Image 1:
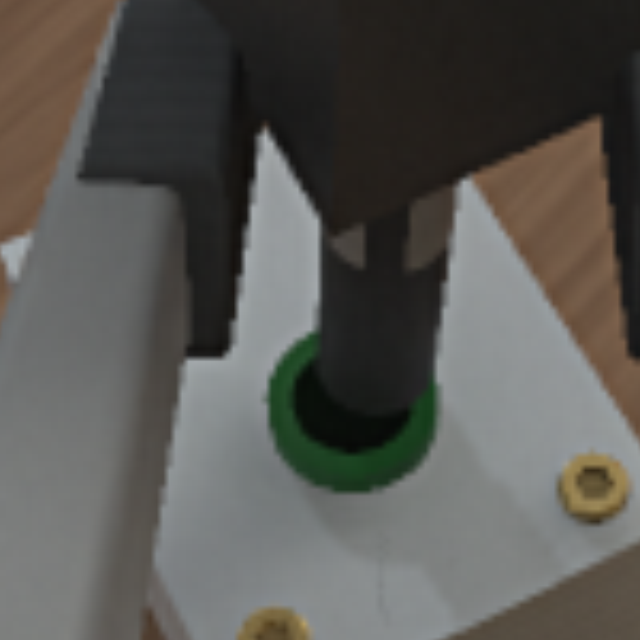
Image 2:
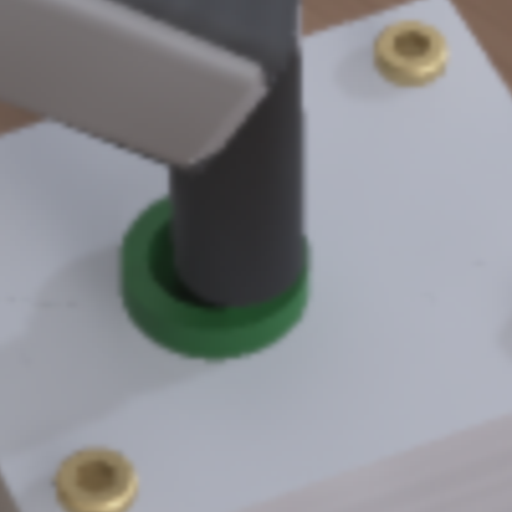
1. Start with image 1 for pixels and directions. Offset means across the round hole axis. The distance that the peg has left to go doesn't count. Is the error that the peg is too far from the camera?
Yes

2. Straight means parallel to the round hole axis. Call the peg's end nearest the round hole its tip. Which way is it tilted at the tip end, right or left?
left

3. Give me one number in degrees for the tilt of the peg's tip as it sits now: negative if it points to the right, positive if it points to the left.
+3°

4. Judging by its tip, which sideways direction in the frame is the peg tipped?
Left

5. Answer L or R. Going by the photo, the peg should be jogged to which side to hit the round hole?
L
